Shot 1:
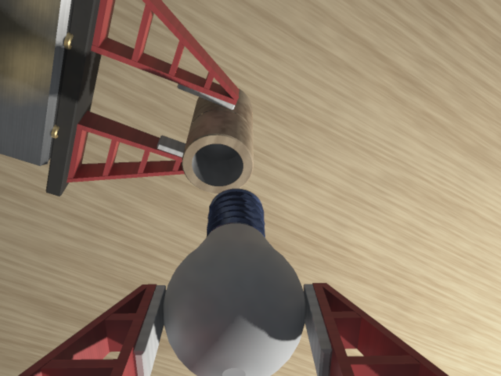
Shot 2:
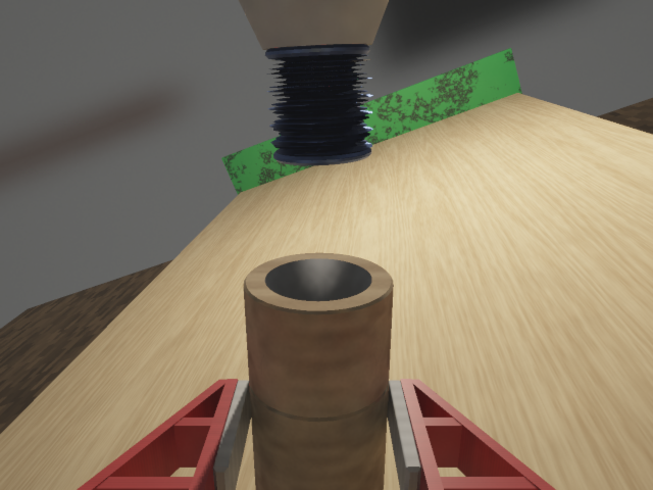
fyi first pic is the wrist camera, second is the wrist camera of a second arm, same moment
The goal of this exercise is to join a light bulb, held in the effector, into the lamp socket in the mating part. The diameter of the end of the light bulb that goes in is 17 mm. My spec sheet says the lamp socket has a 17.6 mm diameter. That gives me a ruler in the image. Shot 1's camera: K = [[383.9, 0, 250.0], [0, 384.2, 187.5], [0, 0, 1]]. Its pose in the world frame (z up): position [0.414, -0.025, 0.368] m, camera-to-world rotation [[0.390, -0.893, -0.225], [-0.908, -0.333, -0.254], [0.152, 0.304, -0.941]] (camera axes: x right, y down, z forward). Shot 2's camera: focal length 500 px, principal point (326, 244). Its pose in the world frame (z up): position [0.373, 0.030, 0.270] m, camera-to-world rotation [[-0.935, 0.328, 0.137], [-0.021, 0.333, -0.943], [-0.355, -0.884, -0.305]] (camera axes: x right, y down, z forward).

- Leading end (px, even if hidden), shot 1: (236, 209)
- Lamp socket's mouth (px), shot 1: (217, 165)
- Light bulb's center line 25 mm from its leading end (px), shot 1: (235, 269)
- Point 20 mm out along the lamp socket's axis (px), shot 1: (213, 203)
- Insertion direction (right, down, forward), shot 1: [0.00, -0.60, 0.80]
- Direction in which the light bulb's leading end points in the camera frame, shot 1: [-0.02, -0.57, 0.82]
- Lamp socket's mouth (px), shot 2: (318, 277)
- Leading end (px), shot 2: (322, 156)
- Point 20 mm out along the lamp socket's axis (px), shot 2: (317, 155)
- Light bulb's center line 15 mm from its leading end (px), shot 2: (318, 60)
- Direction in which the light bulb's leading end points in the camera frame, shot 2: [0.05, 0.94, 0.33]
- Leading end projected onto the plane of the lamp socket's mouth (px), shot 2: (322, 261)
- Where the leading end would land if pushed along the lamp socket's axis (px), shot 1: (237, 174)
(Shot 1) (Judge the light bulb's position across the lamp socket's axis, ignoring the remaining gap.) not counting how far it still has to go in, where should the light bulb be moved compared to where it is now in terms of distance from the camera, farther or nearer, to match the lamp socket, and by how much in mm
nearer, 3.0 mm
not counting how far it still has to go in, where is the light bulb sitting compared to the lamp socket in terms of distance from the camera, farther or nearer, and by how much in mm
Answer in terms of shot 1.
farther, 3.0 mm
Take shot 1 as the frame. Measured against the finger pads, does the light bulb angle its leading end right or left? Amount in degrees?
0 deg
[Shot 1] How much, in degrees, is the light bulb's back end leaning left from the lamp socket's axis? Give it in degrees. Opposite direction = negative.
-1
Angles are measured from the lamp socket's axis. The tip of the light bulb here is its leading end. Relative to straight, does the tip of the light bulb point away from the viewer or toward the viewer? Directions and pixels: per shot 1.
away
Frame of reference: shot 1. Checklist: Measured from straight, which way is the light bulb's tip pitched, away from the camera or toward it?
The tip is pitched 2° away from the camera.
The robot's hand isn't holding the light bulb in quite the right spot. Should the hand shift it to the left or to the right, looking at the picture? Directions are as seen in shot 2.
It should shift it to the left.
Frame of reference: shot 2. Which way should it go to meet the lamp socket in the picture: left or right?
Left
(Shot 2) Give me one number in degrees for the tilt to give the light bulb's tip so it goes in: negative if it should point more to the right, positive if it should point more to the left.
+3°
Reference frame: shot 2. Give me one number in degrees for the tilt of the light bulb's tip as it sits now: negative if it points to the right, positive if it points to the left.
-3°
